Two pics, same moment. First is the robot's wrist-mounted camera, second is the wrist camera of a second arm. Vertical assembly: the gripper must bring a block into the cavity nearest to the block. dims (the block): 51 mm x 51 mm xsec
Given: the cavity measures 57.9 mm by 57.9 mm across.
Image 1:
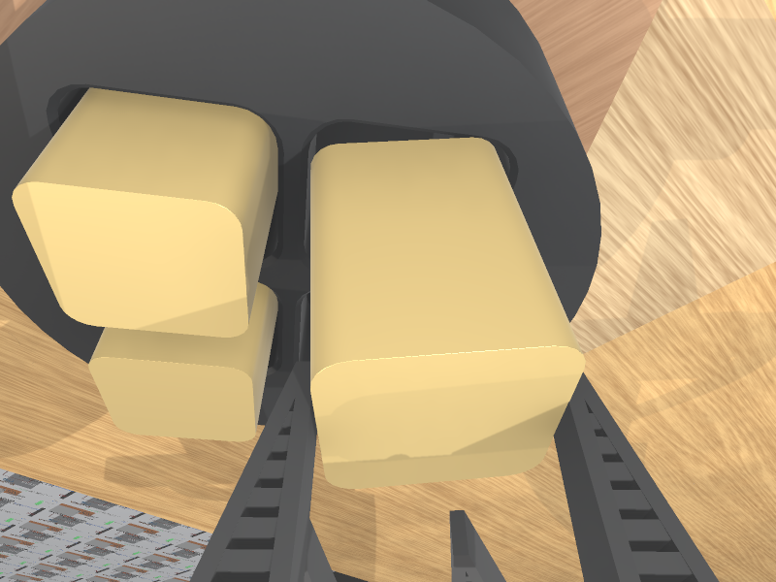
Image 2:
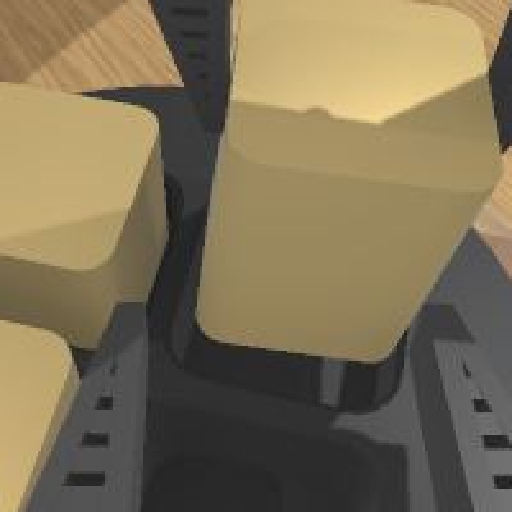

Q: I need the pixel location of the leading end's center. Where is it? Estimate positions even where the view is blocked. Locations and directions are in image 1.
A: (403, 217)
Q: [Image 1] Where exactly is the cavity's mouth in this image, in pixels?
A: (400, 216)
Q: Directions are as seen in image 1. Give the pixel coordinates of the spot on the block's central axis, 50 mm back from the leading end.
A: (427, 352)
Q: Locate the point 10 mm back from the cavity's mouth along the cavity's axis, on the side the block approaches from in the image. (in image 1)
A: (400, 239)
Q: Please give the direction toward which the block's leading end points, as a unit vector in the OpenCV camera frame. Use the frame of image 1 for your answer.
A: [-0.09, -0.72, 0.69]
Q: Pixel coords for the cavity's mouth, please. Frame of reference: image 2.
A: (293, 289)
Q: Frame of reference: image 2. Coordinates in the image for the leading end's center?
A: (298, 265)
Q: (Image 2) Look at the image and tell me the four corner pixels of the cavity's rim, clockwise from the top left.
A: (214, 184), (413, 222), (389, 416), (160, 362)
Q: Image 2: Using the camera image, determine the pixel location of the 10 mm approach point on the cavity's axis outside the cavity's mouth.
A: (296, 270)
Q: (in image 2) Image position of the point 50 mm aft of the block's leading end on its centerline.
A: (341, 143)
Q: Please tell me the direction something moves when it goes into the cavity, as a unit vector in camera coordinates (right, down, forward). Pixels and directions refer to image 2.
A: [0.01, 0.58, 0.81]
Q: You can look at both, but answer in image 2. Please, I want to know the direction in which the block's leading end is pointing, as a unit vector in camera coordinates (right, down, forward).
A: [-0.09, 0.59, 0.80]
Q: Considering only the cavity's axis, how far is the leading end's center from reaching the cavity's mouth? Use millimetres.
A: 5.2 mm
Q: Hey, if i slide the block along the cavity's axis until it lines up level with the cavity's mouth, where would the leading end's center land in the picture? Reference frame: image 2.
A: (296, 275)
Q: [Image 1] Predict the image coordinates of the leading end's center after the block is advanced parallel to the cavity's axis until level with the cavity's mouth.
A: (402, 206)
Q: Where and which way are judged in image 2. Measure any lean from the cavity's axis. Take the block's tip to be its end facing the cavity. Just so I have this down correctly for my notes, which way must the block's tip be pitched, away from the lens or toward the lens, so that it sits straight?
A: Away
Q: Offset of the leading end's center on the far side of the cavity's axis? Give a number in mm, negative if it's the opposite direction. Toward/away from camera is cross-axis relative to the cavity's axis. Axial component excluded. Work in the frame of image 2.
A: +4.3
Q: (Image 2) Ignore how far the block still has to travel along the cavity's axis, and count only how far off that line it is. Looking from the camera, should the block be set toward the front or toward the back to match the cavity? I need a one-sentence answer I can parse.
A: It should be set toward the front.
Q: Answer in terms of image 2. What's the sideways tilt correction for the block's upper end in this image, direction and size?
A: Left, 5°
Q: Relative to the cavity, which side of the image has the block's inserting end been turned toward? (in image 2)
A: Left
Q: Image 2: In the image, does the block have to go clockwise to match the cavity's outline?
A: Yes.
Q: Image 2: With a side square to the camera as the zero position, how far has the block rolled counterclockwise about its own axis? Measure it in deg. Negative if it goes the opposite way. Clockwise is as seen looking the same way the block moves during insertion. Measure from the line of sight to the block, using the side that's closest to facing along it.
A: +14
